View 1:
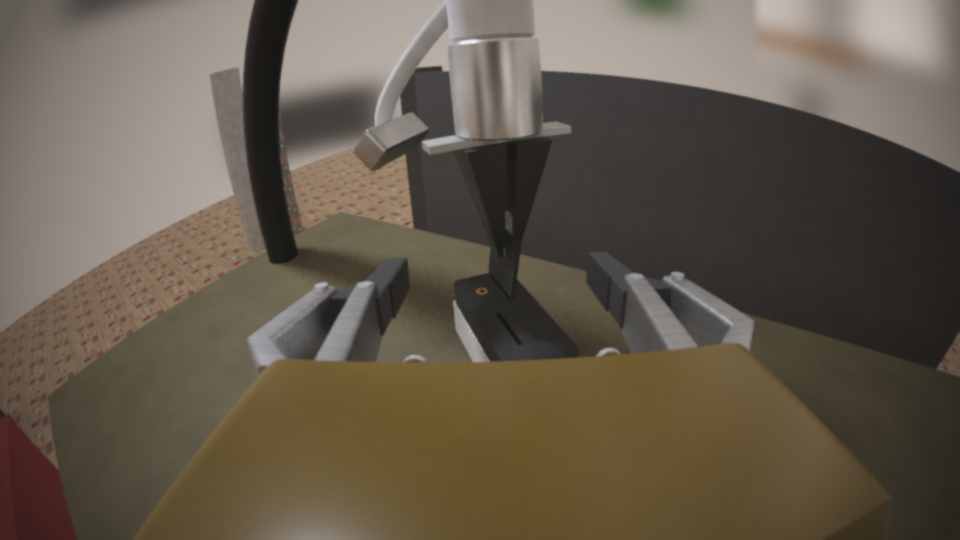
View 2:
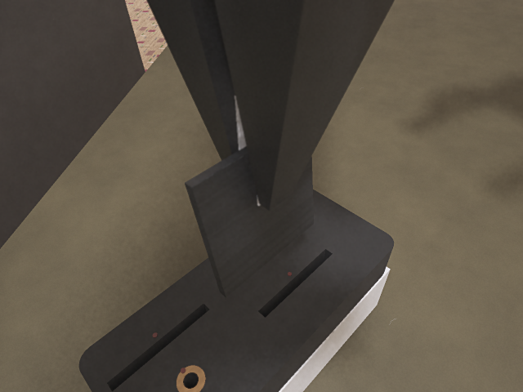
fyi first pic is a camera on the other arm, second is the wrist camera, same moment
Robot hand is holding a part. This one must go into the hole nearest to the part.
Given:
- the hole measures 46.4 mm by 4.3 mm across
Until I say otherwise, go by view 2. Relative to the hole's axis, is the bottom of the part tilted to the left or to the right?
right
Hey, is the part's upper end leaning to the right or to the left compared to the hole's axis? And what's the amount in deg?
5° left
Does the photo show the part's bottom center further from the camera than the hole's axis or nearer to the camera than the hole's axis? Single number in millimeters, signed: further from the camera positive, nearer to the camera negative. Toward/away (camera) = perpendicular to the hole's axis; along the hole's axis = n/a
-12.0
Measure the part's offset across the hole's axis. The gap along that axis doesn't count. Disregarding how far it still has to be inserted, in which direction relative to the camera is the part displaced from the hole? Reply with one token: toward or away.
toward
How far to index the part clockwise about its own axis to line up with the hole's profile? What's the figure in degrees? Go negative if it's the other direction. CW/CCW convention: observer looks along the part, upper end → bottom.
0
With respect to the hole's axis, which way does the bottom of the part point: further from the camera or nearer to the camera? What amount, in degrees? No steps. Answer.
4° nearer
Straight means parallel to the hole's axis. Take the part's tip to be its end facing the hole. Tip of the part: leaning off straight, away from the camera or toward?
Toward
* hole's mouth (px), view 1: [508, 327]
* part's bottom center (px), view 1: [500, 283]
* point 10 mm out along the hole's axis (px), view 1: [508, 318]
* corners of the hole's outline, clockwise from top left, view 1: [495, 313], [499, 312], [523, 344], [518, 345]
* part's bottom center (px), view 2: [270, 255]
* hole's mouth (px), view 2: [297, 280]
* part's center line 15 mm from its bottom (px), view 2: [266, 226]
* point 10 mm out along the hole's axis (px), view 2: [298, 268]
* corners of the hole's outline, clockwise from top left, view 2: [258, 311], [325, 248], [332, 253], [265, 317]
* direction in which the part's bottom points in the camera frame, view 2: [0.12, 0.76, 0.64]
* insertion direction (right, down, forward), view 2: [0.04, 0.71, 0.70]
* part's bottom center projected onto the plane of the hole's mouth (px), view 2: [272, 303]
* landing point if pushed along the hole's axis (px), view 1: [500, 317]
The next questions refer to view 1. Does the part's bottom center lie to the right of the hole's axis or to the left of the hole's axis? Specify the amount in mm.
6.6 mm left
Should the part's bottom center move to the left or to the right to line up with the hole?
right
